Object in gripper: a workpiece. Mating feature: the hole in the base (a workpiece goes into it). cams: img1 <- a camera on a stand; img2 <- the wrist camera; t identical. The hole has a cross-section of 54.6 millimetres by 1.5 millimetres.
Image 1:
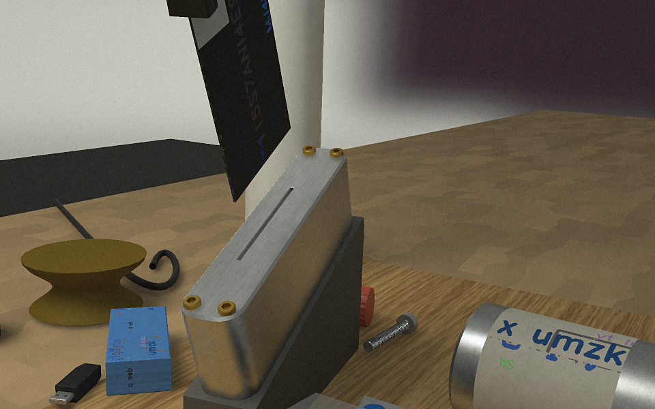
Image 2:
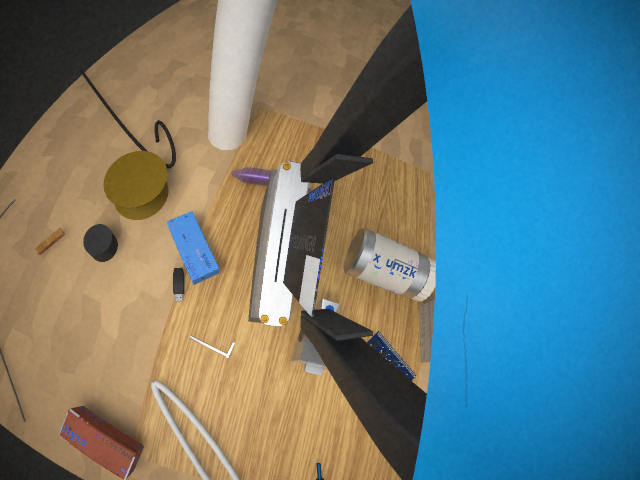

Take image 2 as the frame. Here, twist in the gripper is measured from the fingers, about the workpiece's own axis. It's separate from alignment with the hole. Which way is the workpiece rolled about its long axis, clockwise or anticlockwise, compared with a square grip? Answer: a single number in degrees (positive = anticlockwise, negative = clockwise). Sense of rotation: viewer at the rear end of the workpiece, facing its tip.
-9

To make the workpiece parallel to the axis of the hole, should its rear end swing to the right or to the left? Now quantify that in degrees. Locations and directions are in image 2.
1° right

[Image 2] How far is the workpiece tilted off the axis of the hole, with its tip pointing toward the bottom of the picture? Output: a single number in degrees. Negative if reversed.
-4

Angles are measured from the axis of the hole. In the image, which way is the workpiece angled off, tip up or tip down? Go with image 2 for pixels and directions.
Tip up

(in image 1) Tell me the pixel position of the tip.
(264, 162)

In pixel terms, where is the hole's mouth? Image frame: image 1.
(267, 221)

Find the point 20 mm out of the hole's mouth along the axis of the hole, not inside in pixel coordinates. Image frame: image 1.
(260, 179)

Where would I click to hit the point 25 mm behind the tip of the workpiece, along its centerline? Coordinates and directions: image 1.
(252, 106)

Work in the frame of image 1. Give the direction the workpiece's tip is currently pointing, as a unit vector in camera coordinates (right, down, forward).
[0.13, 0.81, 0.57]

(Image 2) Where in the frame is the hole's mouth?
(280, 245)

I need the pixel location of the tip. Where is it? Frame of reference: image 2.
(289, 242)

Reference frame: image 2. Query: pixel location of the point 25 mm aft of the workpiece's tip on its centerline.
(296, 243)

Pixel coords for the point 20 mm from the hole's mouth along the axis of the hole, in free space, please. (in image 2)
(284, 244)

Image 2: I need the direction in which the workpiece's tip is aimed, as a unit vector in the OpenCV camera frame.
[-0.24, -0.01, 0.97]

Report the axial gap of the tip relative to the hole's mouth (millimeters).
26.9

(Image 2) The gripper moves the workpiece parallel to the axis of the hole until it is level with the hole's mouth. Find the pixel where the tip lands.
(283, 243)

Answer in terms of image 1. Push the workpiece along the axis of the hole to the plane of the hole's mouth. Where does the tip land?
(273, 220)

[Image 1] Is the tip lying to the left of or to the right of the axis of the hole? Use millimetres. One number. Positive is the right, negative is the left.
2.4
